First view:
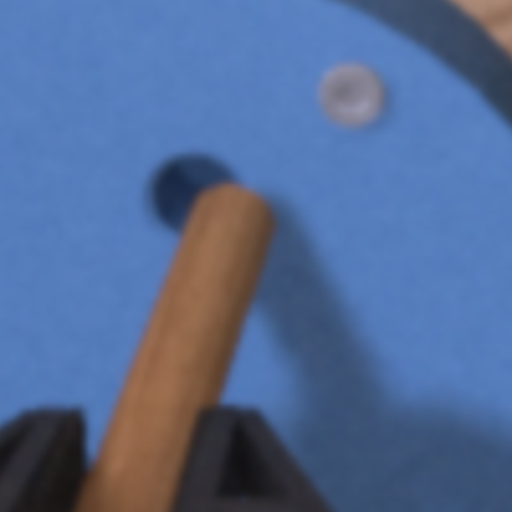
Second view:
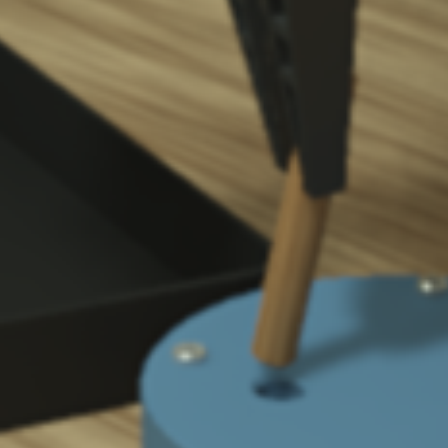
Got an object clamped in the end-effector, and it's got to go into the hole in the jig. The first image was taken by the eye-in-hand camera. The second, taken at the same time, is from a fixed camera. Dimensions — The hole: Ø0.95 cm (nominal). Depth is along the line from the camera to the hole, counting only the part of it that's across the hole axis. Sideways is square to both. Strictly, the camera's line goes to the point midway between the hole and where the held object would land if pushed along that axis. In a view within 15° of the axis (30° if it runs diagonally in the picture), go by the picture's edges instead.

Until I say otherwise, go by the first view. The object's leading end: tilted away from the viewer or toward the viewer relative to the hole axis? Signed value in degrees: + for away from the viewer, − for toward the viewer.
-10
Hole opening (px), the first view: (195, 202)
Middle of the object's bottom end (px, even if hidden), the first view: (235, 216)
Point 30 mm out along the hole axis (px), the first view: (143, 331)
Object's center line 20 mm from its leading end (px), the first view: (193, 331)
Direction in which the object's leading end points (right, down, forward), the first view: [0.11, -0.67, 0.73]
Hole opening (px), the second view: (280, 387)
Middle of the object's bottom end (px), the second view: (272, 358)
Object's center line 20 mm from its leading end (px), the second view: (293, 262)
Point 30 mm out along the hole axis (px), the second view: (284, 237)
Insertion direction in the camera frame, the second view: [-0.05, 0.89, 0.46]
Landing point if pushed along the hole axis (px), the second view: (272, 377)
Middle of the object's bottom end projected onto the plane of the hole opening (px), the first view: (239, 202)
